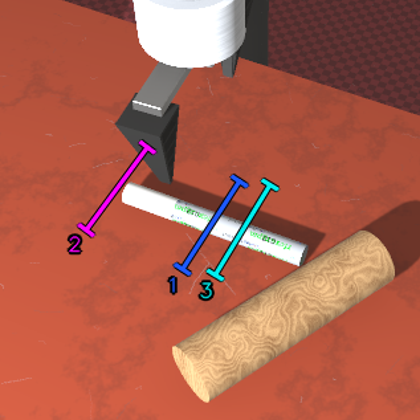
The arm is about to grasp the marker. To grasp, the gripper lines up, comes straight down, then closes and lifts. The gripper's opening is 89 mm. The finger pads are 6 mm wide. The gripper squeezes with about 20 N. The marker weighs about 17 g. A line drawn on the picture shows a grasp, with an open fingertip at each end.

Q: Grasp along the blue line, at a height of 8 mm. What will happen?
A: It's held firmly, and lifts cleanly.
